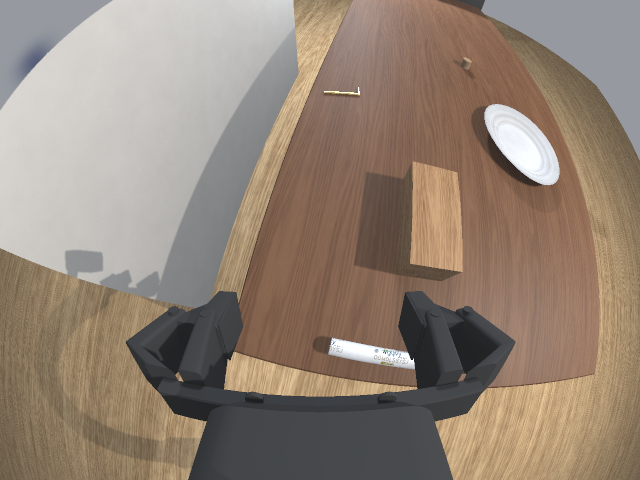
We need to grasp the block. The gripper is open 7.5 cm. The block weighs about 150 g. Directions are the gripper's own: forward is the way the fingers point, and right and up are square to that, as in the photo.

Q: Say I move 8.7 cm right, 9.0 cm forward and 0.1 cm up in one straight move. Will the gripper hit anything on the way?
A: No.

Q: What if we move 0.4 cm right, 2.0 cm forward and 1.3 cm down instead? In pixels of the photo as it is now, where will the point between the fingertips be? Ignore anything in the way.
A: [328, 309]

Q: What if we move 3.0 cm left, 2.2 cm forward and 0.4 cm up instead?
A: [263, 279]

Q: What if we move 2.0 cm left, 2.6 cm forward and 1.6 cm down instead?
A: [285, 306]

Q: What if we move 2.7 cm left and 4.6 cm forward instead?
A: [276, 266]

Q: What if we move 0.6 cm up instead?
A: [320, 301]

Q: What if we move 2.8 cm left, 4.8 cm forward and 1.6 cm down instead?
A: [277, 286]

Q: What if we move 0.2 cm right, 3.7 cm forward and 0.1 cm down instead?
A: [324, 275]

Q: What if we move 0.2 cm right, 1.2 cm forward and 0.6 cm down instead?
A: [324, 306]
